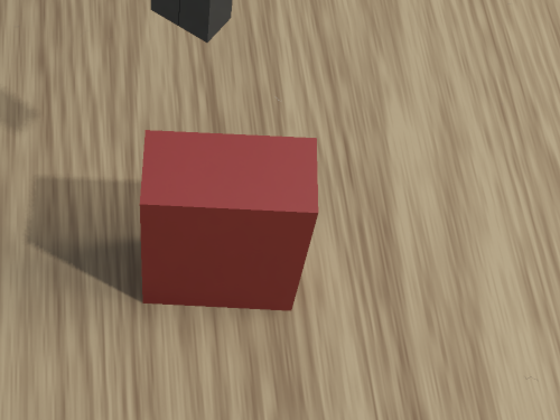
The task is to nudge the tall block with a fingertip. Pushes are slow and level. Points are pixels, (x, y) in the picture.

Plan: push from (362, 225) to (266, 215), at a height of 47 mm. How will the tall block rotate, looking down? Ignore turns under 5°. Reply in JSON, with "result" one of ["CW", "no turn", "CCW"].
{"result": "no turn"}
